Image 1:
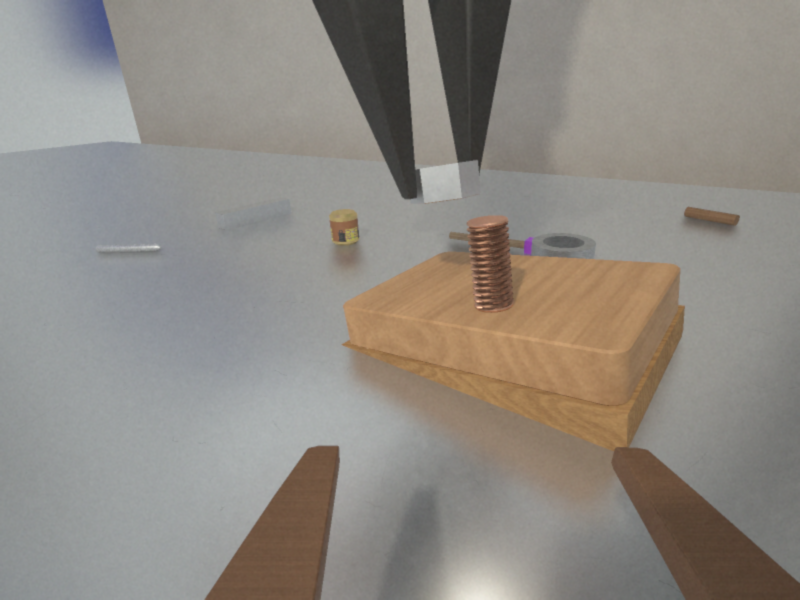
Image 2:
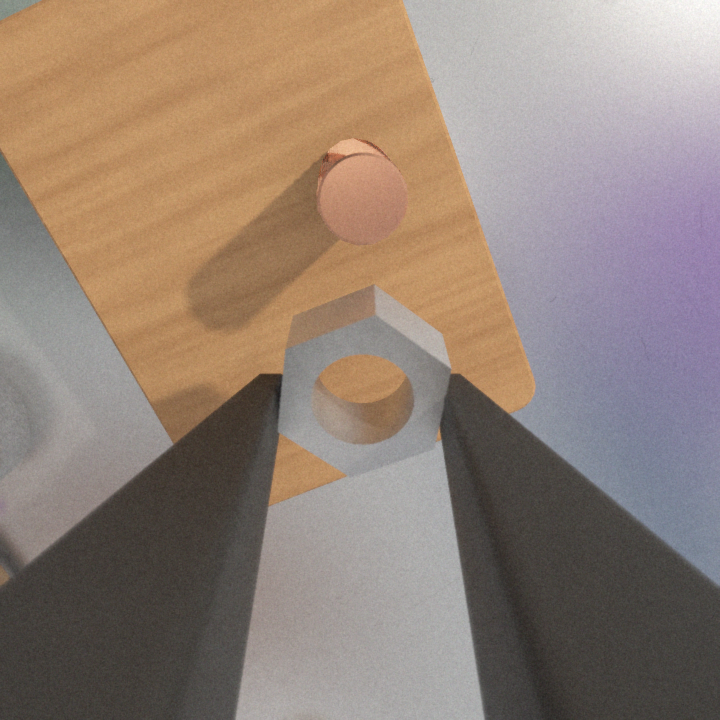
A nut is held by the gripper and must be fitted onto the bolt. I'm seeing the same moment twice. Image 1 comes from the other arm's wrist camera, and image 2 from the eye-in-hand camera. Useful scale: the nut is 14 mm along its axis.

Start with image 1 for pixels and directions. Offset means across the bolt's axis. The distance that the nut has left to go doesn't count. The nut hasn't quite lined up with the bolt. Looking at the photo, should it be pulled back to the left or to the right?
It should be pulled back to the right.
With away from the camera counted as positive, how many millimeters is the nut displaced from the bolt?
22.4 mm
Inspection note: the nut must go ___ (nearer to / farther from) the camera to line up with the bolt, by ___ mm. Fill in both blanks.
Nearer to, 22.4 mm
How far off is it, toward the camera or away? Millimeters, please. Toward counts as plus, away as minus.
-22.4 mm
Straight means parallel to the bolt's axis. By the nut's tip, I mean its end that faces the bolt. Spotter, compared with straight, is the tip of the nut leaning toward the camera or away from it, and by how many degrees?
Toward the camera, 5°
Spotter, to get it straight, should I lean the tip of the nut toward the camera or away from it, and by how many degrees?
Away from the camera, 5°
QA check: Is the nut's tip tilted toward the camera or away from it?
The tip is tilted 5° toward the camera.
